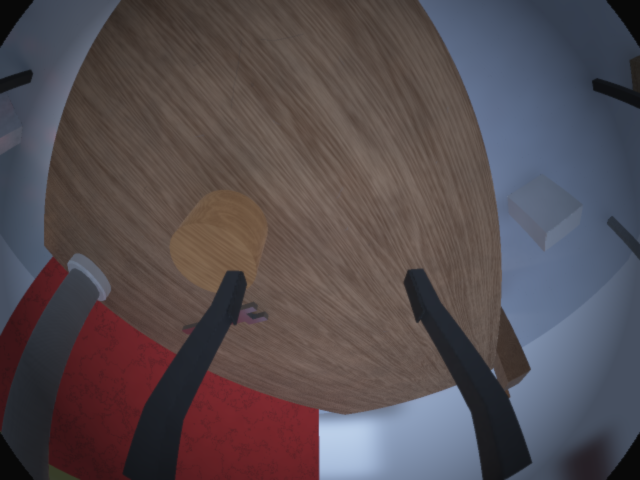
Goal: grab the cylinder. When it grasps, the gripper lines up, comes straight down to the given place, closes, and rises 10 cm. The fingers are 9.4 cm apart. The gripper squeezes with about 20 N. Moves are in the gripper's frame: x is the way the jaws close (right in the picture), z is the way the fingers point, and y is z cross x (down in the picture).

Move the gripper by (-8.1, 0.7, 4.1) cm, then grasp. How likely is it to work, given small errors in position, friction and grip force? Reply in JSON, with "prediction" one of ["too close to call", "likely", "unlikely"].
{"prediction": "likely"}

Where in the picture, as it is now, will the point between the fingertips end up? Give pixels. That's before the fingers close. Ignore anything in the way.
(218, 243)
